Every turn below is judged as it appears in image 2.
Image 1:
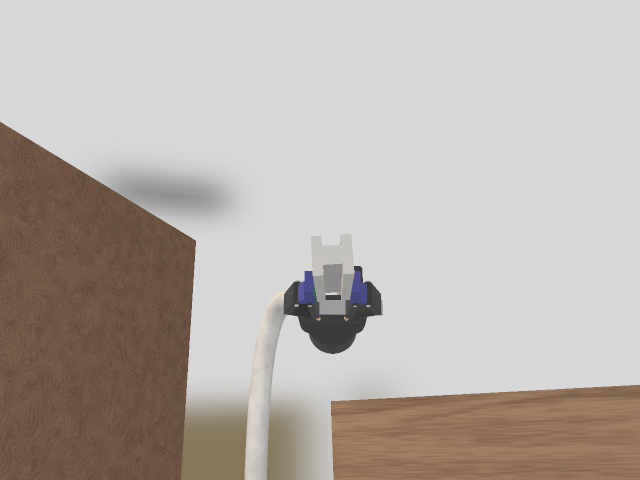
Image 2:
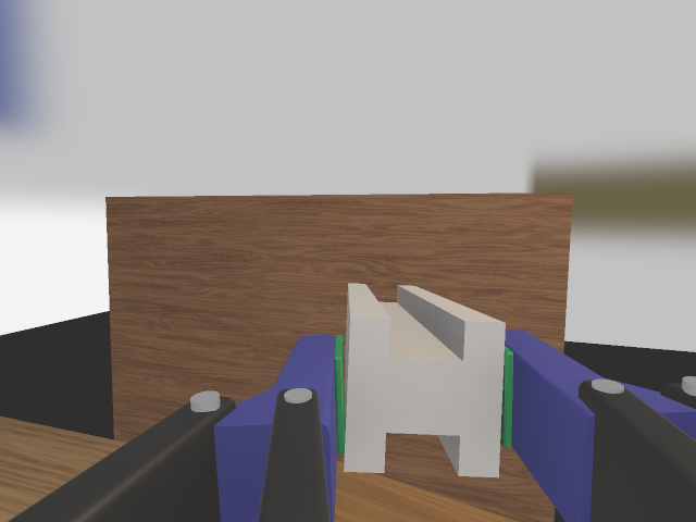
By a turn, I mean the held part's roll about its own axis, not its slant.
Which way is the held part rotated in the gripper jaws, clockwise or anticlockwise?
Clockwise

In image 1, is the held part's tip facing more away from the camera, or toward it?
Toward
